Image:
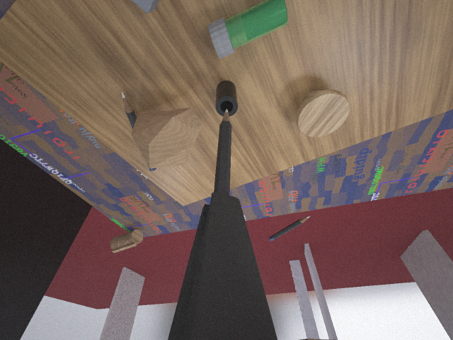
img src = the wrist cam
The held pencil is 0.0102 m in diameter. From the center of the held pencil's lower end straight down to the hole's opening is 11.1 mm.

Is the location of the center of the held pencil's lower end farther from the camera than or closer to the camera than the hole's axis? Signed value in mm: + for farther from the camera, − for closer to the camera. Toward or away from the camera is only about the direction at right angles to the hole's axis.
-3.3
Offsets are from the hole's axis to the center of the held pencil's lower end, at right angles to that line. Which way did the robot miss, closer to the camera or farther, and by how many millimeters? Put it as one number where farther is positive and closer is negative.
-3.3 mm
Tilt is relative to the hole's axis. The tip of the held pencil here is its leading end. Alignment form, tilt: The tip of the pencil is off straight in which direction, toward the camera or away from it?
The tip is off straight by 6.3° toward the camera.
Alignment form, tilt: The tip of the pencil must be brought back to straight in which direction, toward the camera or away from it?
The tip must be brought back 6.3° away from the camera.
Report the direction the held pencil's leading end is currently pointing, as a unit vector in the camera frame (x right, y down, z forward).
[0.04, -0.79, 0.62]
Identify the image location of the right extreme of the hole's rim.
(232, 106)
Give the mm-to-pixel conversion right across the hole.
1.1
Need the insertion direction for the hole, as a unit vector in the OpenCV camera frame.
[-0.01, -0.71, 0.70]
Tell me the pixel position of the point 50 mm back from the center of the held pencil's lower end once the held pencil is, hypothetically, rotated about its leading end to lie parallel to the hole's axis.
(227, 144)
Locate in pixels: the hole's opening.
(226, 106)
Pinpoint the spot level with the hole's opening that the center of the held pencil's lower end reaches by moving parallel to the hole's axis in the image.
(226, 103)
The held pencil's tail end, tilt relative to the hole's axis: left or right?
left
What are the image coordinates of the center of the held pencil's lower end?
(226, 109)
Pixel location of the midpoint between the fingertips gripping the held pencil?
(220, 202)
